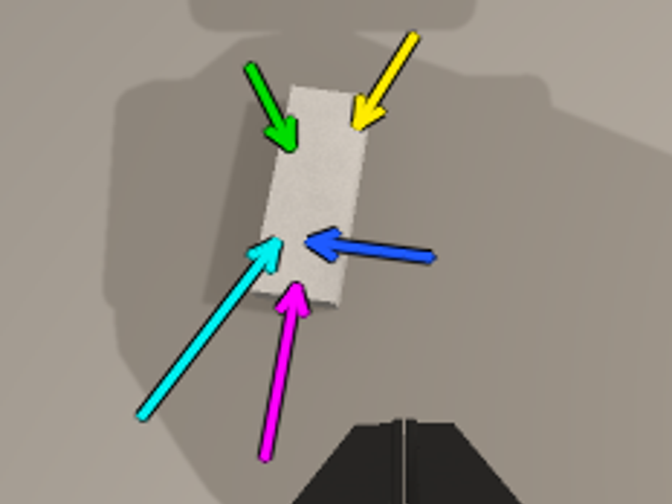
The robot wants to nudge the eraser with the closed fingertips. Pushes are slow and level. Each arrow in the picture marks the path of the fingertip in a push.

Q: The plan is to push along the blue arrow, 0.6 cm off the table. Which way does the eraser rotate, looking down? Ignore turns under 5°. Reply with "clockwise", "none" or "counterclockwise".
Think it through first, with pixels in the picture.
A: The push goes from (429, 257) to (311, 242).
In the picture, it goes mostly left.
The center of mass is at (314, 194).
The push's line passes below the center of mass.
Pushing left, below the center of mass, turns it clockwise.
Answer: clockwise
